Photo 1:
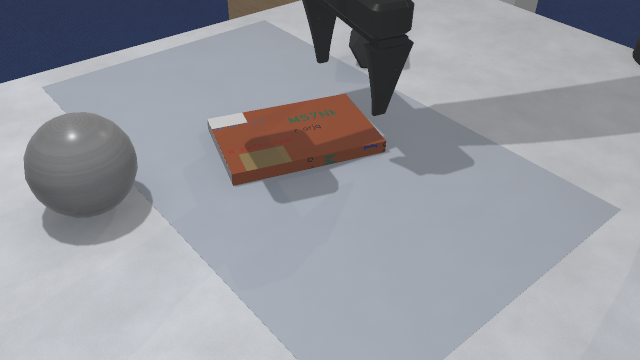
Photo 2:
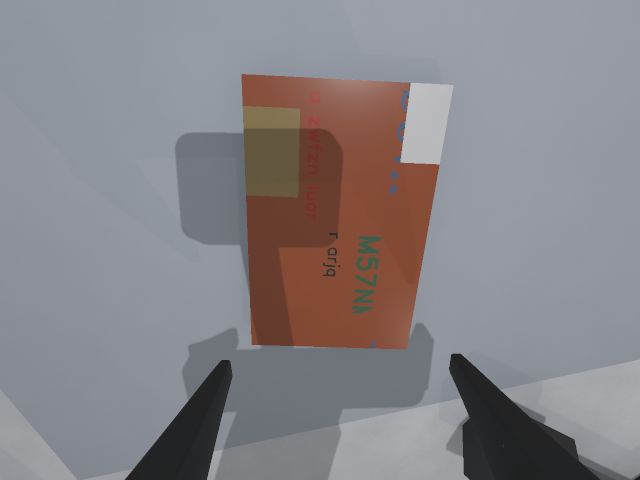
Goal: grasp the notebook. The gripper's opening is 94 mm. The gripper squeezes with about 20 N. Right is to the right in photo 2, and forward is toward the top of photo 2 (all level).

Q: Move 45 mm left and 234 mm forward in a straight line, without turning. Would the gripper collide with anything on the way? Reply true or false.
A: true
